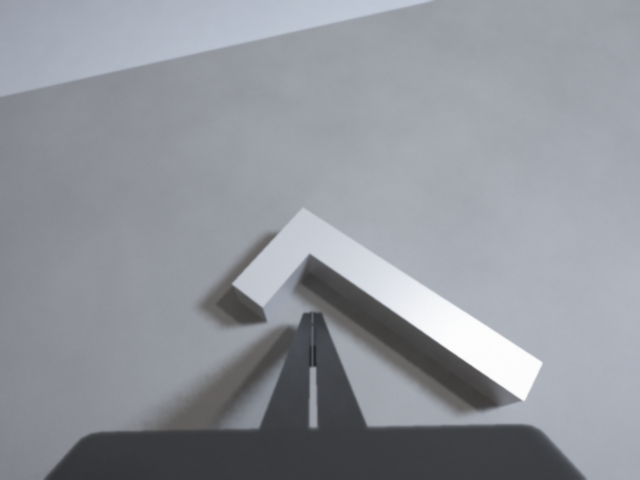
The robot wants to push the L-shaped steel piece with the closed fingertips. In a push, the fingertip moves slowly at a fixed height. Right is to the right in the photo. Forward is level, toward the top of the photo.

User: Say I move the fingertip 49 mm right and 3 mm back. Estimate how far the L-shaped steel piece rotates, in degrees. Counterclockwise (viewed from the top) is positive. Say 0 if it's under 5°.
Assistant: 9

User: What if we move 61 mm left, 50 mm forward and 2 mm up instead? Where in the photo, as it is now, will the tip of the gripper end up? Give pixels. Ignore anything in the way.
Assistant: [182, 215]

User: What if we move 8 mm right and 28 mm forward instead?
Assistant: [331, 260]
